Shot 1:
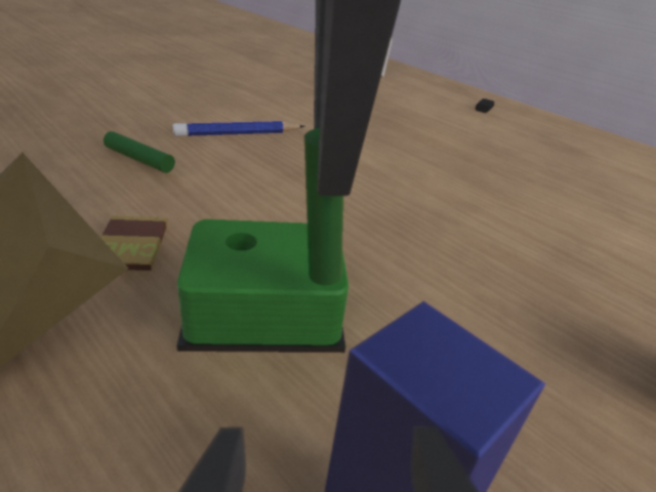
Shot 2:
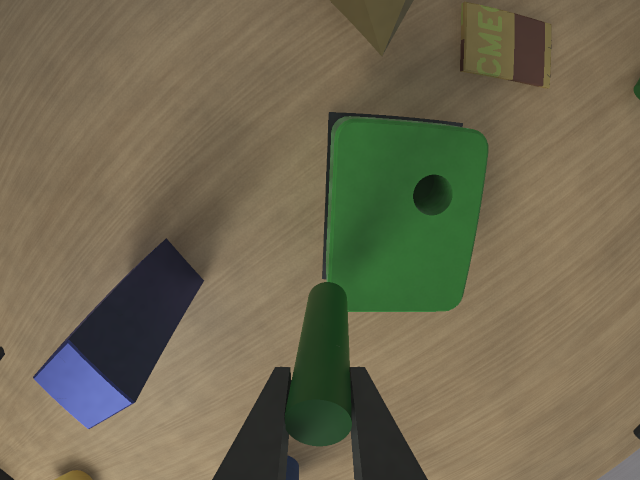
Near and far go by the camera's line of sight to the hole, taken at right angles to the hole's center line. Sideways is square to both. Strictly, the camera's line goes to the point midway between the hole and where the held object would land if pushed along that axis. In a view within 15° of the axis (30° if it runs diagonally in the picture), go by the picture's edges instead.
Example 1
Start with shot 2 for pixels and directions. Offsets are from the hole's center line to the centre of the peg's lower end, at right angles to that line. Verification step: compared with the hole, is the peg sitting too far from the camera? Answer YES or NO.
YES

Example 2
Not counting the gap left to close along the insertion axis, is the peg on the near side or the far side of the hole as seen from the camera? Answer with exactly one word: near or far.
far

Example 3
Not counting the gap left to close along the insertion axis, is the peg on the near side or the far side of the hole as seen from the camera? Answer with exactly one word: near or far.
far

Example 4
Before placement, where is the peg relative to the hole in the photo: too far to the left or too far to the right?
It's too far to the left.

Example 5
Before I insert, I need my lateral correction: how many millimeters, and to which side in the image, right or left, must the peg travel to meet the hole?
40.3 mm, right

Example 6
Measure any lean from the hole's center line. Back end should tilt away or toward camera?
away

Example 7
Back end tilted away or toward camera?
toward
